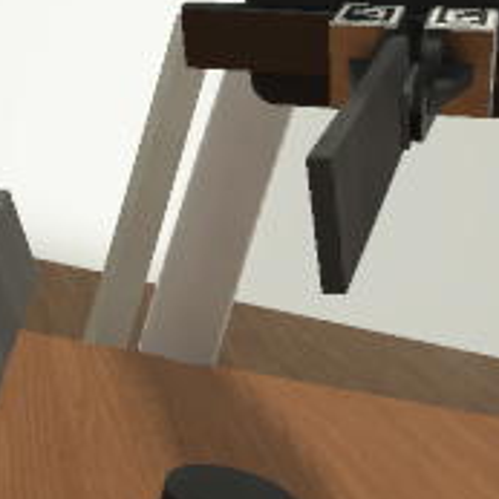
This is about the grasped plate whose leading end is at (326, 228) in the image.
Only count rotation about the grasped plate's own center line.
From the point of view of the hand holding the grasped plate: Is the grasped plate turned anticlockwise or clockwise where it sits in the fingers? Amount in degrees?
6 degrees clockwise
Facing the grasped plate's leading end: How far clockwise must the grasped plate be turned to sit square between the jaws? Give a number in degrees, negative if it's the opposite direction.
6
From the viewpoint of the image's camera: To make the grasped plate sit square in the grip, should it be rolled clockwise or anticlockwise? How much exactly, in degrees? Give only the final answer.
6 degrees clockwise
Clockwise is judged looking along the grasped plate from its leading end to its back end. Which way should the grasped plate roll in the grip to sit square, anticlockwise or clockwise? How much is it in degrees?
6 degrees clockwise
